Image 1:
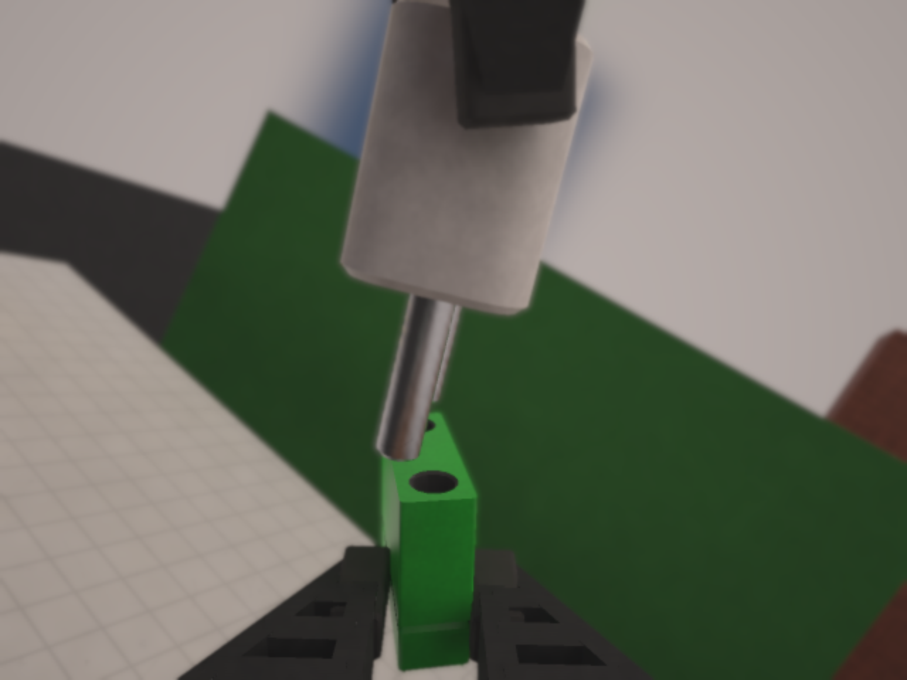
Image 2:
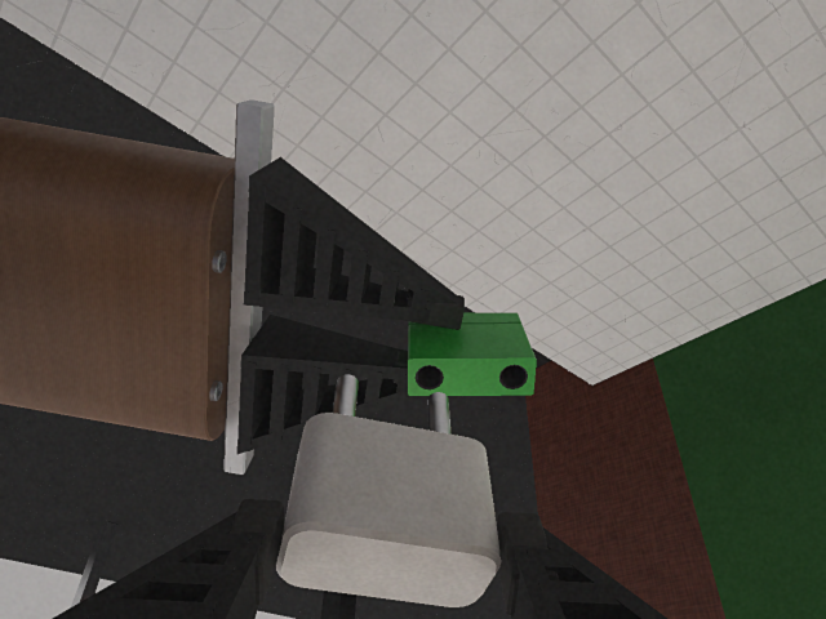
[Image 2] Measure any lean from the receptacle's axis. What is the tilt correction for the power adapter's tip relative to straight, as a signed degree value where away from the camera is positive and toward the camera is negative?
+12°
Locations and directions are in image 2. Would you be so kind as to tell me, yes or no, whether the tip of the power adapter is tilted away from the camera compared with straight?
No
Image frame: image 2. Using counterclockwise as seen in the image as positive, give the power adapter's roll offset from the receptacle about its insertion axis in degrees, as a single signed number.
-16
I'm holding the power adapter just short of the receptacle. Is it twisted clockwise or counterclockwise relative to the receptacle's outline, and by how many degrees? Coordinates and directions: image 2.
Clockwise, 16 degrees.
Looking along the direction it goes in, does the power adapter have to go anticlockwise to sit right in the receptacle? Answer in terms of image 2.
Yes
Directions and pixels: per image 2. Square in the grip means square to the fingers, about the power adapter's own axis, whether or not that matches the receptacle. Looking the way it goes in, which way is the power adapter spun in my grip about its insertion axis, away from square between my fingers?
Clockwise
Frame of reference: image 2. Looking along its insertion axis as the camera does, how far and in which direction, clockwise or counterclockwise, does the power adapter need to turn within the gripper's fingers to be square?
It needs to turn 12° counterclockwise in the fingers.
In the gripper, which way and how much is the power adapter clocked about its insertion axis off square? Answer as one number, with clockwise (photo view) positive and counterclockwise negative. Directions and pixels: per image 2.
12°
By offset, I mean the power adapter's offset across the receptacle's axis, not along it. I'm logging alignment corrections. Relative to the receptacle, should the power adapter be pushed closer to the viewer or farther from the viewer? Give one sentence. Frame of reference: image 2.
It should be pushed farther from the viewer.
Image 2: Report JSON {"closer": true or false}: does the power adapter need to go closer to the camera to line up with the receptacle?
{"closer": false}
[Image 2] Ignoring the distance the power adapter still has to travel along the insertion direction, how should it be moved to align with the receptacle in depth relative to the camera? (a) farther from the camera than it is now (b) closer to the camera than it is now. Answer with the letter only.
a
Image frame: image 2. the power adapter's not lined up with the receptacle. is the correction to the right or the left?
to the right
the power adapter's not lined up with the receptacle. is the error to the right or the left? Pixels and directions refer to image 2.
to the left
